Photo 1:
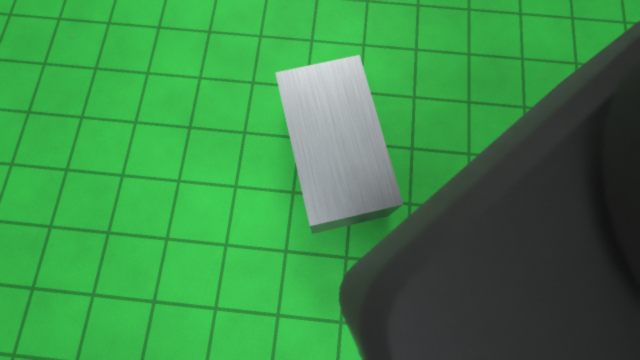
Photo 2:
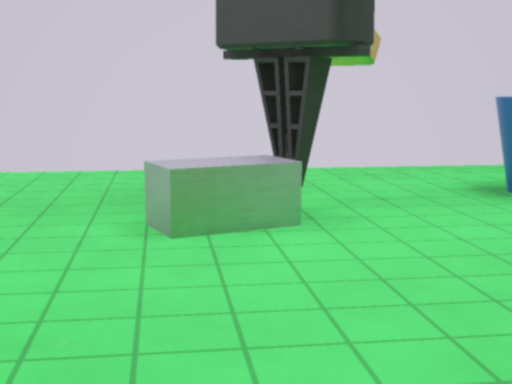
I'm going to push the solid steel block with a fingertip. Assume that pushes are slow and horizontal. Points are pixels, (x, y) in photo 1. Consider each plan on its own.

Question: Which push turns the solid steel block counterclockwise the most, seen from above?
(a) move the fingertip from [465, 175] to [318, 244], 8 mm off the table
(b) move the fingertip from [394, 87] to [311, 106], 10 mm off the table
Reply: (b)
